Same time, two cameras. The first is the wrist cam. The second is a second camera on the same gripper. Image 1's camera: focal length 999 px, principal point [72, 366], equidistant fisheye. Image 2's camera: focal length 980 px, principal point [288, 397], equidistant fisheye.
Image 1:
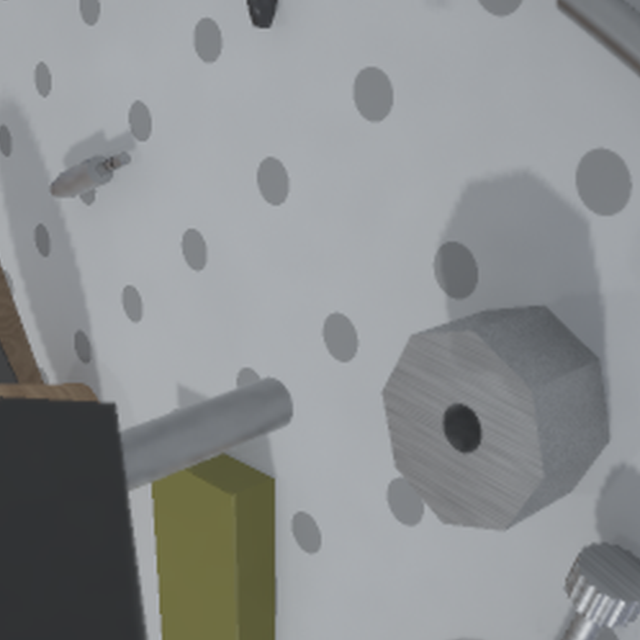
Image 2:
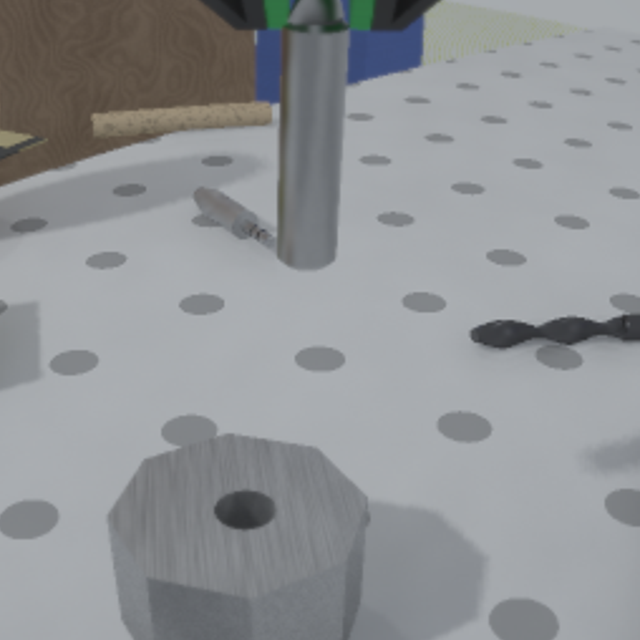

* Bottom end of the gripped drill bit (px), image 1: [277, 401]
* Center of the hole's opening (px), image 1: [462, 428]
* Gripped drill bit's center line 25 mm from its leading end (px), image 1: [145, 453]
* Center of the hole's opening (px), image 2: [245, 509]
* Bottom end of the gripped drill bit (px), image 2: [306, 259]
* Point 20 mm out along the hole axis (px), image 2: [242, 384]
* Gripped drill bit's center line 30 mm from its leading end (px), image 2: [315, 34]
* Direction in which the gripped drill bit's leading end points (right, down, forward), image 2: [-0.03, 0.80, 0.61]
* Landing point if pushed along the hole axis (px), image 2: [303, 457]
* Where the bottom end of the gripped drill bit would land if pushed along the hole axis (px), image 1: [419, 352]
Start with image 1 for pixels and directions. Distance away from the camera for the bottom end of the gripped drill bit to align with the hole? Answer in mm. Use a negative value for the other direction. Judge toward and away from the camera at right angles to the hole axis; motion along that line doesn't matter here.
-3.0
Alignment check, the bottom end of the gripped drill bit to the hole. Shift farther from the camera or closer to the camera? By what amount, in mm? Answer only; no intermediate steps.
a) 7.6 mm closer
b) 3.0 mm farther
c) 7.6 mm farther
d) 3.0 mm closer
d
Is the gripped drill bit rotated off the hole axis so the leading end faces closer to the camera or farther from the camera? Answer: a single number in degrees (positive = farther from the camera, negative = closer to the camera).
4
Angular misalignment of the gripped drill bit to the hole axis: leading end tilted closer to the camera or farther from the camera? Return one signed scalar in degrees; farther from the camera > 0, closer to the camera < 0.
4
